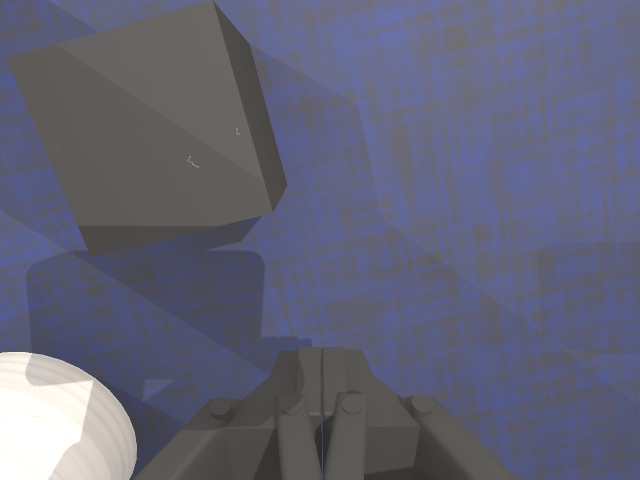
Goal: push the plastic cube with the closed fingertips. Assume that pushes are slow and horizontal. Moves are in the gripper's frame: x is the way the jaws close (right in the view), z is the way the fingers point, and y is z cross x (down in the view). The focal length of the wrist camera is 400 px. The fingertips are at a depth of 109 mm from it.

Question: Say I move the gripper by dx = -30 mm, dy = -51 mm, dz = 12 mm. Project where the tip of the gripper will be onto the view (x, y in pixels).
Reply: [191, 189]

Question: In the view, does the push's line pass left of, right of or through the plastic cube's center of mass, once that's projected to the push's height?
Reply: Through it

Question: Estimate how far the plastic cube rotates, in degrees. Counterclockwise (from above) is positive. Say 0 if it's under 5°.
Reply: 0

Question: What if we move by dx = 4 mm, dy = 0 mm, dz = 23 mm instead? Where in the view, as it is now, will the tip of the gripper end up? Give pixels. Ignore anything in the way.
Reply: [333, 322]
